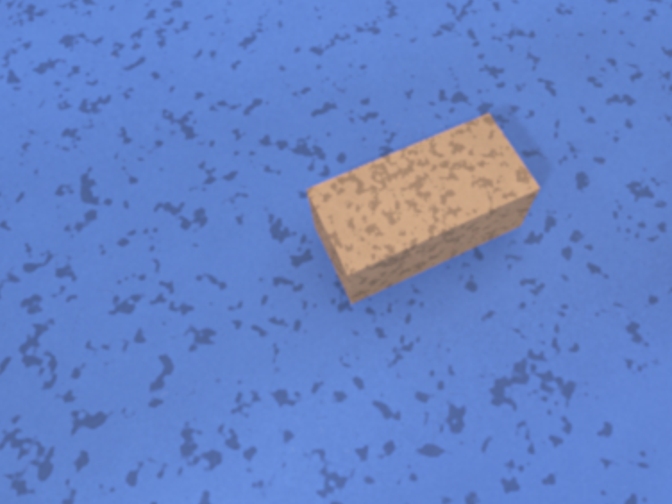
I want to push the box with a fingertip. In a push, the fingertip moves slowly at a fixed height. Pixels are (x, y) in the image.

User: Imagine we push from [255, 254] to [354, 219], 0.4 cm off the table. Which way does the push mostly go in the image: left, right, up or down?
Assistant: right

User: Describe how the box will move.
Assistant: It slides, and turns clockwise by about 10° (seen from above).
